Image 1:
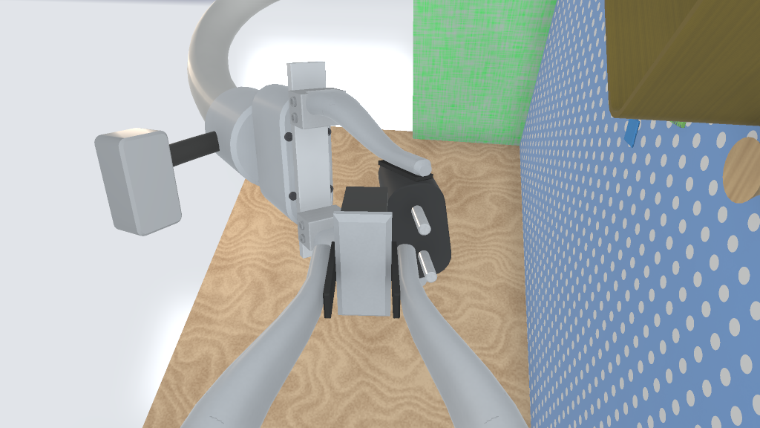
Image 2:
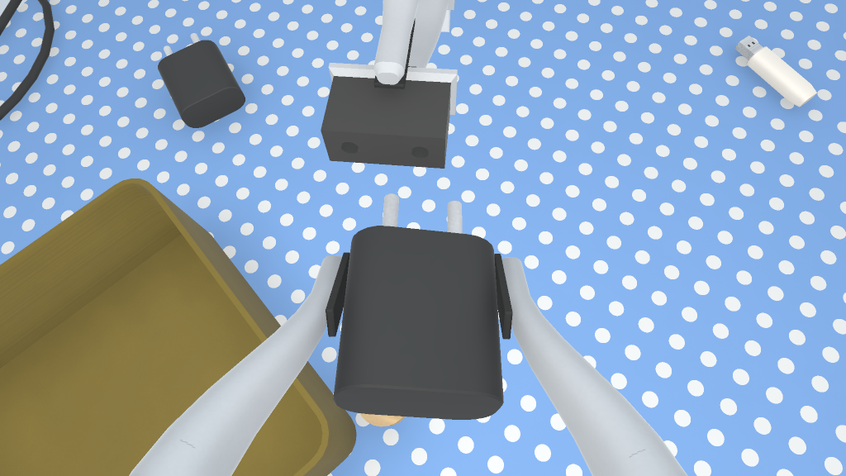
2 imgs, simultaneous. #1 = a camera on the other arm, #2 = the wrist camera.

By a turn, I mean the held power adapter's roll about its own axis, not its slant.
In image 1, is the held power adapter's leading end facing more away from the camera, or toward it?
Toward
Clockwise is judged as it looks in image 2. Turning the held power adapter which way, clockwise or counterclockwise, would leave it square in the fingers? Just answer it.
Counterclockwise
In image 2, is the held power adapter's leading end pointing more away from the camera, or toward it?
Away
